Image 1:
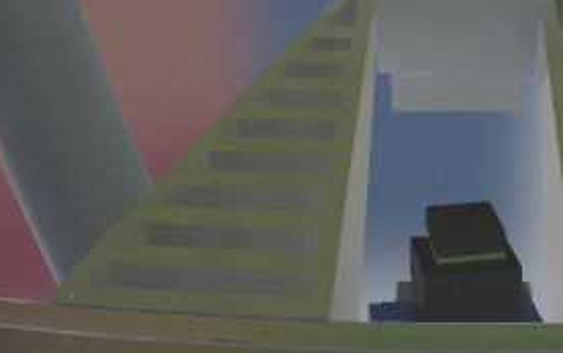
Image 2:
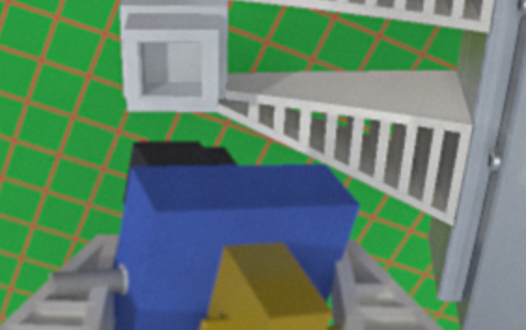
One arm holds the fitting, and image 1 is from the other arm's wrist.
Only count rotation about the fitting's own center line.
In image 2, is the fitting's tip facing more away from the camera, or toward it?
away
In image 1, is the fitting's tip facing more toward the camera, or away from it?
toward
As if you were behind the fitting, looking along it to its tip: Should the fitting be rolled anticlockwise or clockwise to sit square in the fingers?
anticlockwise
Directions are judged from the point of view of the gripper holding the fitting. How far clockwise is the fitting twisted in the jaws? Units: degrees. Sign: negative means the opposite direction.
+12
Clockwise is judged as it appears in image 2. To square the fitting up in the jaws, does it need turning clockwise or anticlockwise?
anticlockwise
